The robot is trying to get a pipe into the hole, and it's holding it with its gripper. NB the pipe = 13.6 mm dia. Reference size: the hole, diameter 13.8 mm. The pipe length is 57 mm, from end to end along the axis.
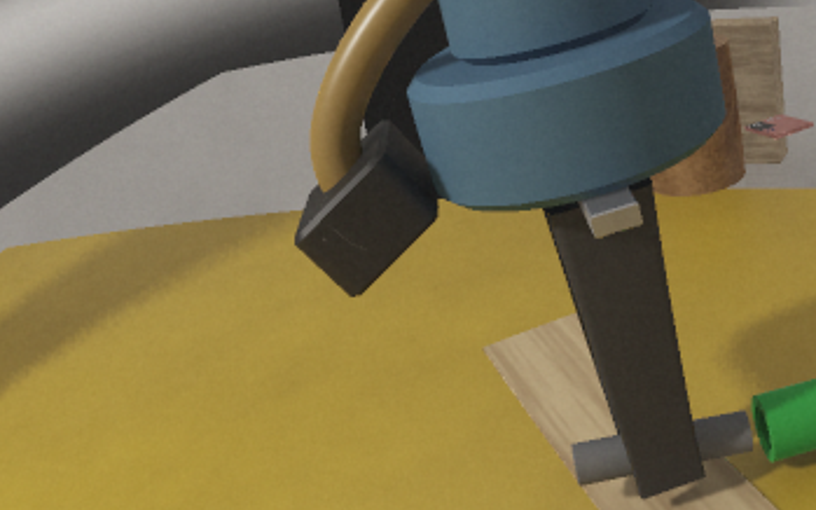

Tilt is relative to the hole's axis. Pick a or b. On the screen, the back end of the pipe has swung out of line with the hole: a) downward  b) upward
b

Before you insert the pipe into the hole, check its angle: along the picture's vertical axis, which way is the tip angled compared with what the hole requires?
Down

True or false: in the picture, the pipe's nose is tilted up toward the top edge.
False
